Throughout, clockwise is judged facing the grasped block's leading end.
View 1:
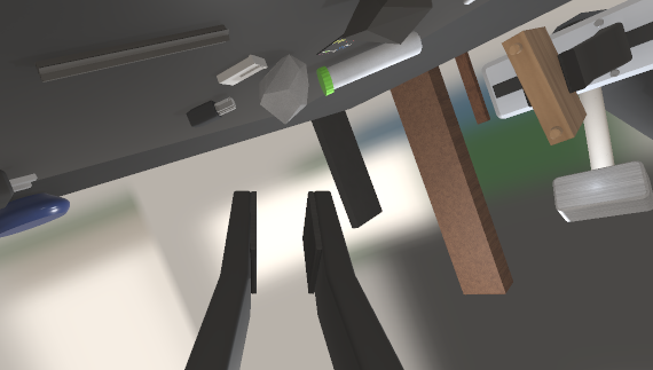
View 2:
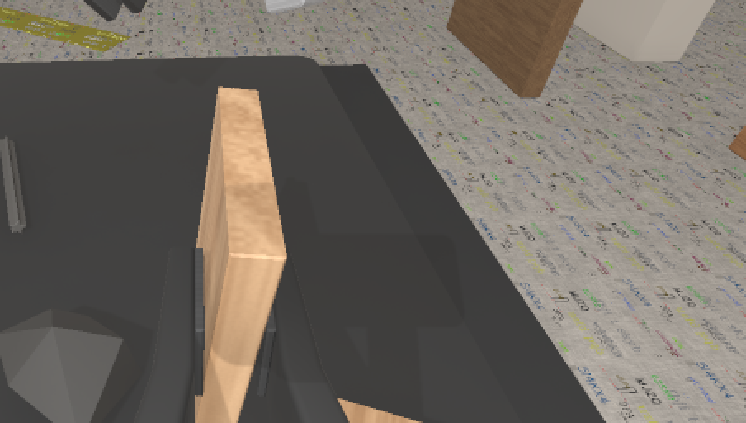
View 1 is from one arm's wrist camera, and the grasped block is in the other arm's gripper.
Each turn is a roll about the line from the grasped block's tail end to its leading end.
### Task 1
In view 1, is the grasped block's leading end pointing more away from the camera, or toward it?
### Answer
Toward
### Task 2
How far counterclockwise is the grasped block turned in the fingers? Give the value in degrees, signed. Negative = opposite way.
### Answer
6
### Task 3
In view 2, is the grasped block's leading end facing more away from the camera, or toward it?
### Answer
Away
